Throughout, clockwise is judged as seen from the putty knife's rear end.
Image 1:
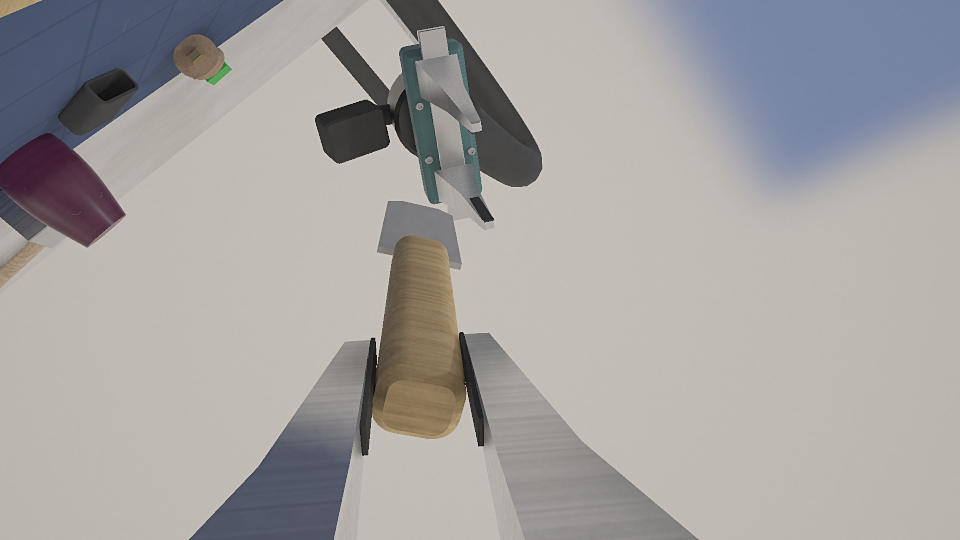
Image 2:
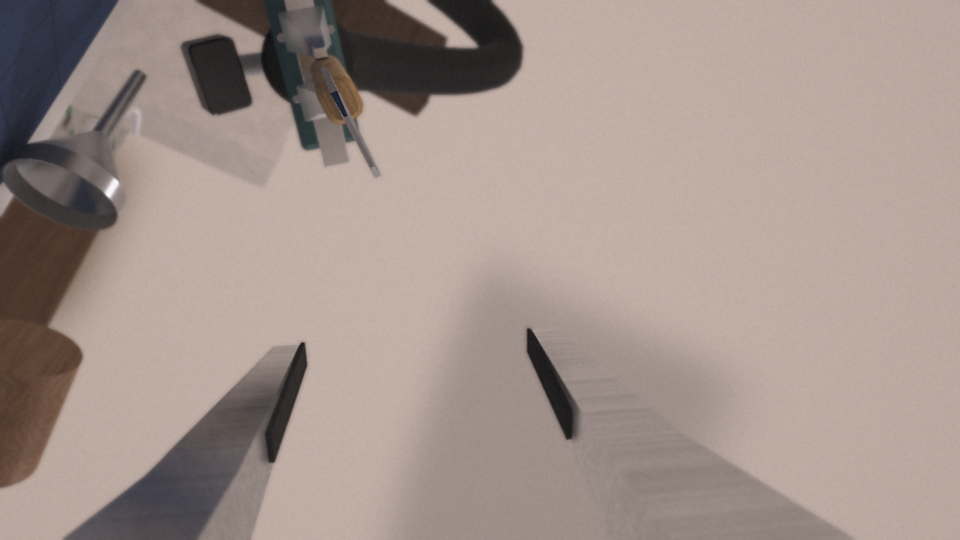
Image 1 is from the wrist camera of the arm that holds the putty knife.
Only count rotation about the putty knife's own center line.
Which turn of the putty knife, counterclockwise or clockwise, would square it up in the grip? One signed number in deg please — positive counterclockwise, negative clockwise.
+15

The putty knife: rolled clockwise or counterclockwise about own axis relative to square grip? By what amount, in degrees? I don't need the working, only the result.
clockwise, 15 deg

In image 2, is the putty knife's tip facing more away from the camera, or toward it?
toward
